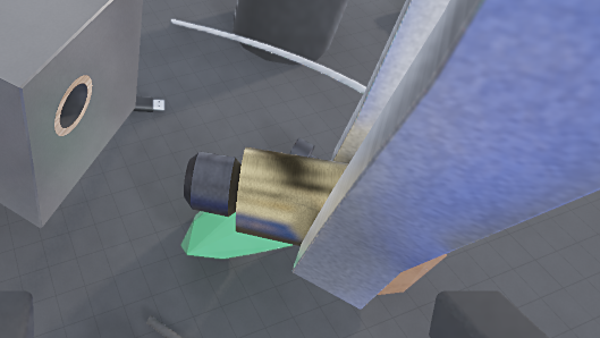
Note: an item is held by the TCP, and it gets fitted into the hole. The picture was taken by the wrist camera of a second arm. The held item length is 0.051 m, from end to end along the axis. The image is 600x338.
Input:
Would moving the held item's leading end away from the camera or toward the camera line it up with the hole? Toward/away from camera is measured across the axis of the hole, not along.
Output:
Away
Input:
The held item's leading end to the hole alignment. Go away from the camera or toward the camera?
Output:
Away
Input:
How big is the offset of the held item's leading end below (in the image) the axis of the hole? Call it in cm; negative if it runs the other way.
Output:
0.42
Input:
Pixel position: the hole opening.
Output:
x=74, y=105
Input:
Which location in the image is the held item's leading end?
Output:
x=188, y=178
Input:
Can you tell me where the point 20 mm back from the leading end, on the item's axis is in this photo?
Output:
x=265, y=193
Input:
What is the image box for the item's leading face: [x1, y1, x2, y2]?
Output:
[183, 158, 192, 198]
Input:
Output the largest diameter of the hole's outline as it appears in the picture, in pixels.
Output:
50
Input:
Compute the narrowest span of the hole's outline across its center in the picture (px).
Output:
20
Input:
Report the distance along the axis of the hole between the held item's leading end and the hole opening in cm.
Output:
4.39 cm
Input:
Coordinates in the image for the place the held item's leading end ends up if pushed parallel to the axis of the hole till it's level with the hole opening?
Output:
x=57, y=112
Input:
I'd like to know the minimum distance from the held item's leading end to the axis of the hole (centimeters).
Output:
1.02
